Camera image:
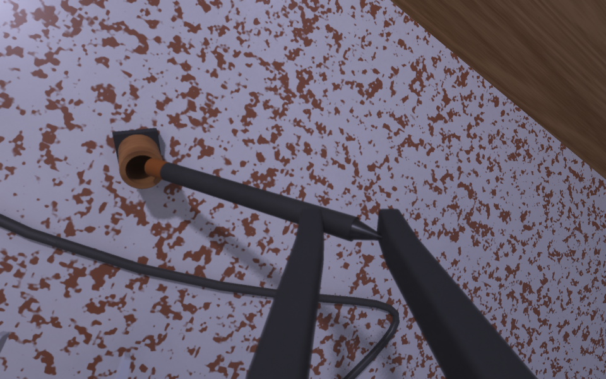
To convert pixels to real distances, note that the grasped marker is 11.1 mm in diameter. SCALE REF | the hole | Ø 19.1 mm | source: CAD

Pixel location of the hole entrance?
x=142, y=169

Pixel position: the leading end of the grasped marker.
x=151, y=166

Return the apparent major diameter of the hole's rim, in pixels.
34

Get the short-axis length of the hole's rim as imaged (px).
29

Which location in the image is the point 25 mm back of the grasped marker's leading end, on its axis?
x=179, y=175

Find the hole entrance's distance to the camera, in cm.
24.4 cm

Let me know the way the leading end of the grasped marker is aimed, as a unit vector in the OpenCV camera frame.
[-0.85, -0.23, 0.47]

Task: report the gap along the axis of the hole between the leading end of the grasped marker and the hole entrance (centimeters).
0.3

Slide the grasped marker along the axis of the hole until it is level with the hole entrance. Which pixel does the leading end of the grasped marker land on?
x=151, y=165

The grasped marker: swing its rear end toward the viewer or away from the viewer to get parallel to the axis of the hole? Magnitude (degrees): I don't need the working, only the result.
1° toward

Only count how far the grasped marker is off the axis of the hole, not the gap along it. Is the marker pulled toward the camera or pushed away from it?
pulled

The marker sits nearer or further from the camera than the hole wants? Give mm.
Nearer, 2 mm.

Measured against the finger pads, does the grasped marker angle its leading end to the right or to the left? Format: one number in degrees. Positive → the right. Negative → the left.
-58

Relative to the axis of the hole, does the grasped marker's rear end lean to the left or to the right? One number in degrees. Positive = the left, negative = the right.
-33

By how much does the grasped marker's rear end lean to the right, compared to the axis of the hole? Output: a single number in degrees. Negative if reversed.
+33
